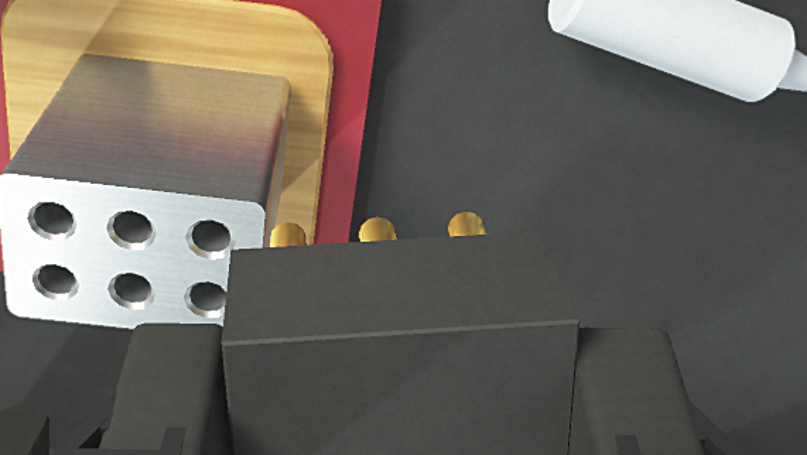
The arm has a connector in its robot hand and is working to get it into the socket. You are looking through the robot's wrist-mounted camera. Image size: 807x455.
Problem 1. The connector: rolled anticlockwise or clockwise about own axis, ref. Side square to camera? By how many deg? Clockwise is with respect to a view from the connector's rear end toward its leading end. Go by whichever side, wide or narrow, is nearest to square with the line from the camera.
Clockwise, 6.7°
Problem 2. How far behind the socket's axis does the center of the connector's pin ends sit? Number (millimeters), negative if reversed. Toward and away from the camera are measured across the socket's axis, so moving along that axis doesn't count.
-17
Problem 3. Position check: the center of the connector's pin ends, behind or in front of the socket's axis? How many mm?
In front, 17 mm
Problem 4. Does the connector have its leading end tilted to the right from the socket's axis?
No
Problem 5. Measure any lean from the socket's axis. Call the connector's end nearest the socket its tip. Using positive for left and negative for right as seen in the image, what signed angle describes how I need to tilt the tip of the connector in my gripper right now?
-4.6°
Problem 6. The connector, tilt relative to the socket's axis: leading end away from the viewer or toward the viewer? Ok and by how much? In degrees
Away, 7.3°
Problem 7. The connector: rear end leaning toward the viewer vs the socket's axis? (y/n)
Yes
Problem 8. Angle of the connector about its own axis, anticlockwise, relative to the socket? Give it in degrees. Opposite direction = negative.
7.9
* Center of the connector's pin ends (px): [377, 269]
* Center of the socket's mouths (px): [131, 261]
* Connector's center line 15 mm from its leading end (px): [389, 340]
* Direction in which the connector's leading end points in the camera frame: [-0.06, -0.37, 0.93]
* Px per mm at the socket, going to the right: 6.6
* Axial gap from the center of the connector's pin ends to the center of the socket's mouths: 10 mm
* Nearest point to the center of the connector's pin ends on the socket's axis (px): [113, 309]
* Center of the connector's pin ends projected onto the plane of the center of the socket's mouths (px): [378, 223]
